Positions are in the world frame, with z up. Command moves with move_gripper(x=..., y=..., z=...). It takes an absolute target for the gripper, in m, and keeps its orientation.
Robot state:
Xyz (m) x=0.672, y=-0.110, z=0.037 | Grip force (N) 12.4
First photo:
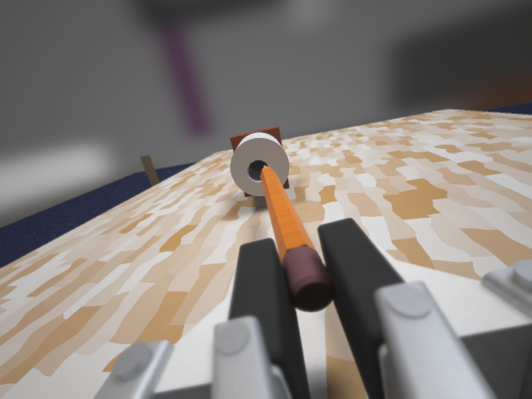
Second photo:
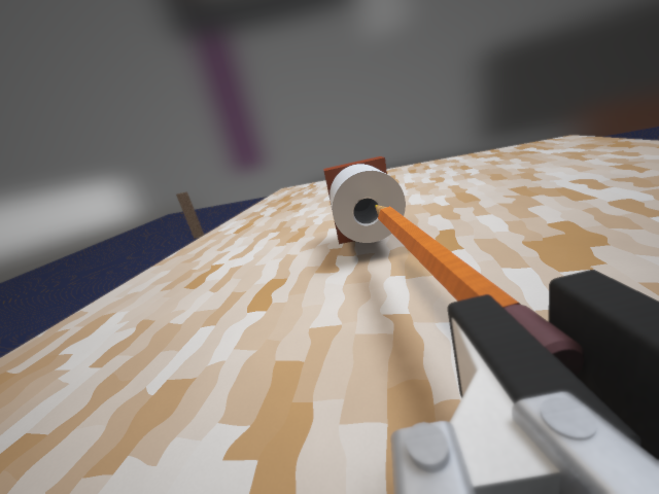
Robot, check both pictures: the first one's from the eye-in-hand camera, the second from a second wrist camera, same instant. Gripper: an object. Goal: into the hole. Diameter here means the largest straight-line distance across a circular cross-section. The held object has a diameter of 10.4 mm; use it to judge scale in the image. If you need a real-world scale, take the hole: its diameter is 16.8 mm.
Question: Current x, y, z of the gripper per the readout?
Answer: x=0.672, y=-0.110, z=0.037
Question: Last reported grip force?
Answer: 12.4 N
